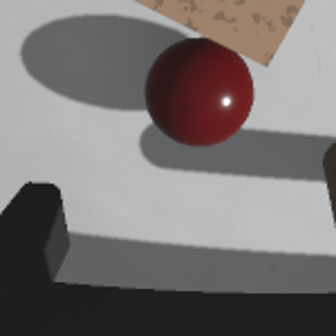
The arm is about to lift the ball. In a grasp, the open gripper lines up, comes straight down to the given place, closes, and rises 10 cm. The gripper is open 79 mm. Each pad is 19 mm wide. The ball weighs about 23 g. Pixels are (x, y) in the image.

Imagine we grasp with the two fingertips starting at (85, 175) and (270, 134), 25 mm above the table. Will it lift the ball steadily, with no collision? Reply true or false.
false
